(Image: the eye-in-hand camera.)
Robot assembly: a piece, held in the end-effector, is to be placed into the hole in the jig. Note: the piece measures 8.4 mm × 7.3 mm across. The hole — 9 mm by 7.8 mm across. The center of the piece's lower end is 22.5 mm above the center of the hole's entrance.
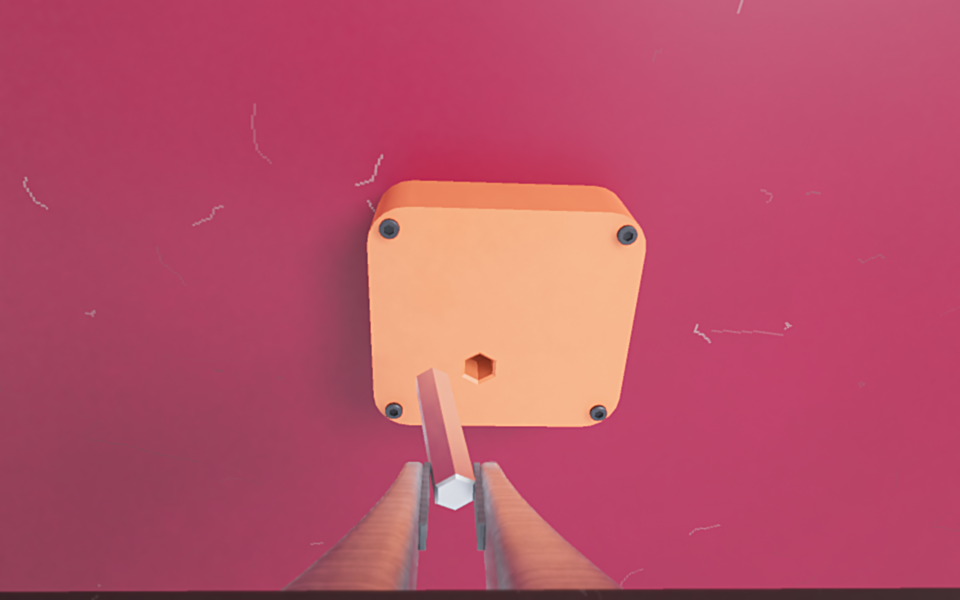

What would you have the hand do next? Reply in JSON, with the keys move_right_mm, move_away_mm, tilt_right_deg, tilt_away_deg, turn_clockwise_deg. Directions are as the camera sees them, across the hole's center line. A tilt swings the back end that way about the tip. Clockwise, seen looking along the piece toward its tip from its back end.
{"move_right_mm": 11.9, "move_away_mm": 11.6, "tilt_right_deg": -8, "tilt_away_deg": 2, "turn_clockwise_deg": 0}
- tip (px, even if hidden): (431, 381)
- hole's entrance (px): (479, 368)
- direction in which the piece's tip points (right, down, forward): [-0.18, -0.43, 0.89]
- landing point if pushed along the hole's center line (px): (434, 332)
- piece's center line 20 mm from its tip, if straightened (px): (428, 438)
